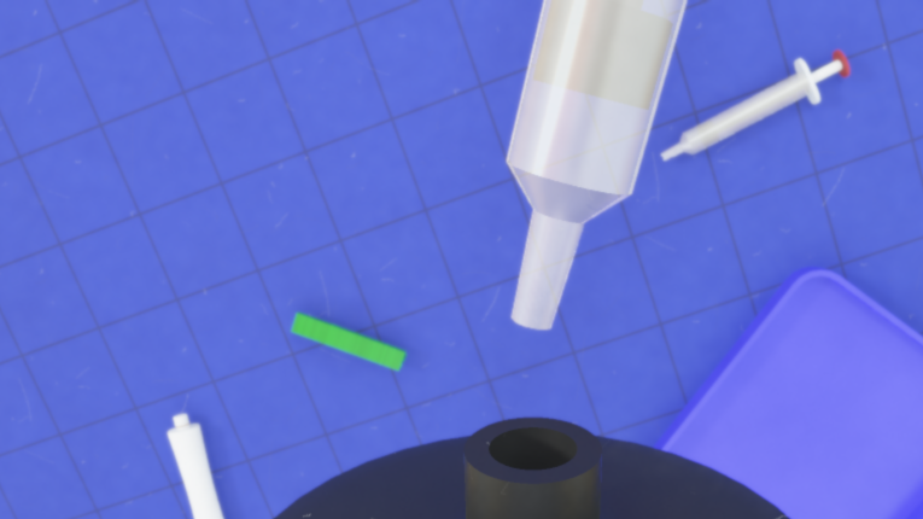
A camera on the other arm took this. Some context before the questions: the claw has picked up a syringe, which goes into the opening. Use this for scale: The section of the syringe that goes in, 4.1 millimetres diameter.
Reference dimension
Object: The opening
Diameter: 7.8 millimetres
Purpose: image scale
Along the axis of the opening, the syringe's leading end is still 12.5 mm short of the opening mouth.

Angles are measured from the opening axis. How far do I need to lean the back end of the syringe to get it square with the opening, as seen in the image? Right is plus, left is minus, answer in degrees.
-14°
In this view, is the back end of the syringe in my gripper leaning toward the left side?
No
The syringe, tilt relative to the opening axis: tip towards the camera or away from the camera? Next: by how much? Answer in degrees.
Towards, 3°
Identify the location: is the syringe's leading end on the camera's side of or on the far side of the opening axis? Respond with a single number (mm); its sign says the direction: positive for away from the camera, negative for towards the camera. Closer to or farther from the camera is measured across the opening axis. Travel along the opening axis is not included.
-2.2
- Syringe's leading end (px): (531, 322)
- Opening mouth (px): (533, 447)
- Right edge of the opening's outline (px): (577, 447)
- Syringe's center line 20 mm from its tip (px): (598, 64)
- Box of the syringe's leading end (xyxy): [511, 314, 551, 329]
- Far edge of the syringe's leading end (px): (531, 316)
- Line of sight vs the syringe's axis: 74°
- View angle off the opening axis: 61°
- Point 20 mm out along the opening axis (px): (533, 223)
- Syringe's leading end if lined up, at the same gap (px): (533, 312)
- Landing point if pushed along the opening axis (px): (531, 460)
